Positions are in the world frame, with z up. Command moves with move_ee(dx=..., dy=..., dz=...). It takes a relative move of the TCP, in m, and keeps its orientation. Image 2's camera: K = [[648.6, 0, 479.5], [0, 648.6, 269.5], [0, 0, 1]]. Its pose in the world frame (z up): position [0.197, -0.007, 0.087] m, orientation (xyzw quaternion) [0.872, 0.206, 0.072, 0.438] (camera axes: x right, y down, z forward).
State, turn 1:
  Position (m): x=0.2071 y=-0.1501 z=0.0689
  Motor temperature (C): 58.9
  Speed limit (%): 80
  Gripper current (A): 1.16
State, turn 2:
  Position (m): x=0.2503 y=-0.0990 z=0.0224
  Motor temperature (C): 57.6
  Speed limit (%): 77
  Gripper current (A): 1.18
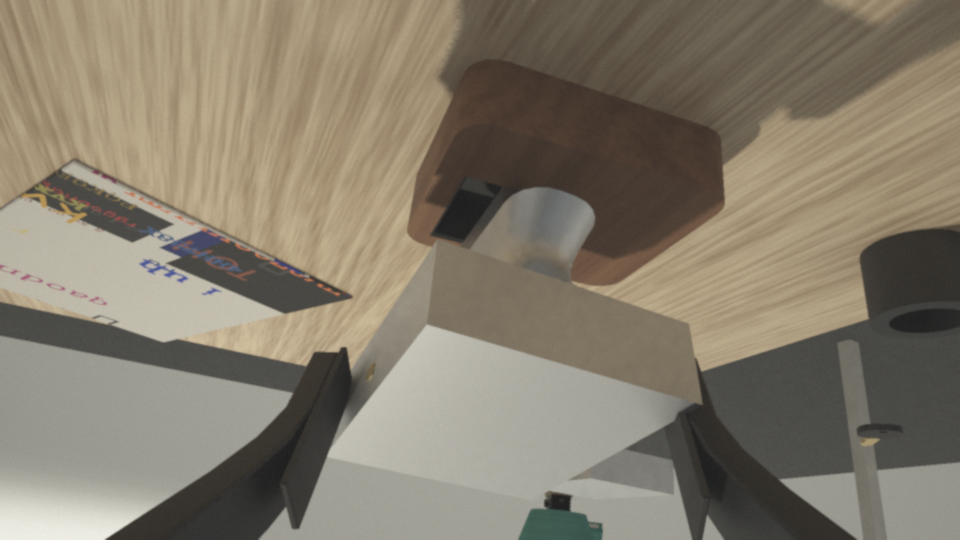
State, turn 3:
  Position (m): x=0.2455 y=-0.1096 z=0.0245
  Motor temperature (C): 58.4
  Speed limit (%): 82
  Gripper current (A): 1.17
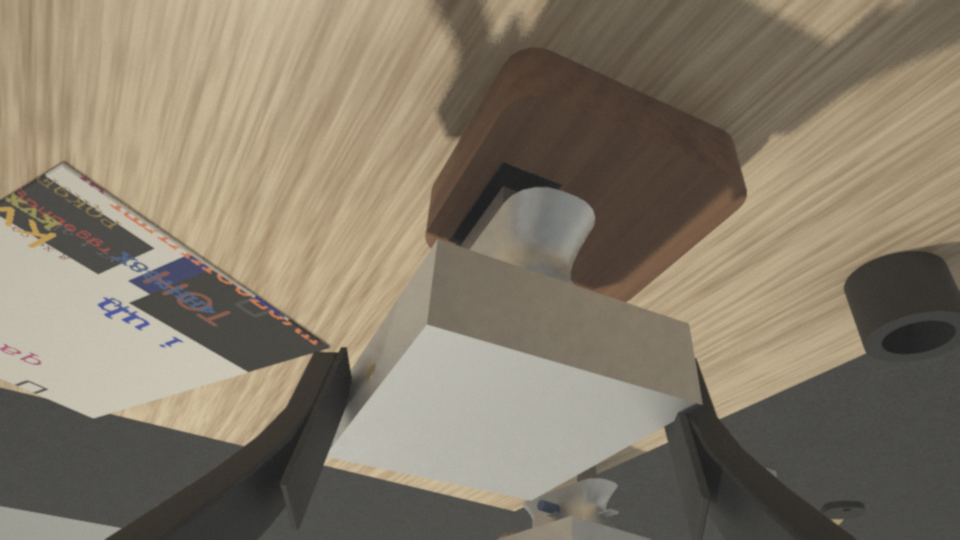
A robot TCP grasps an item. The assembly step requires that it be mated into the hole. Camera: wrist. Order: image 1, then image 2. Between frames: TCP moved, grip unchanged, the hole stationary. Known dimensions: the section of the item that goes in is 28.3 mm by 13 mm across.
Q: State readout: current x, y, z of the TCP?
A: x=0.2455 y=-0.1096 z=0.0245

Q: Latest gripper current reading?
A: 1.17 A

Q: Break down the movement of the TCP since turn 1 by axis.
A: x=0.0384 y=0.0405 z=-0.0444
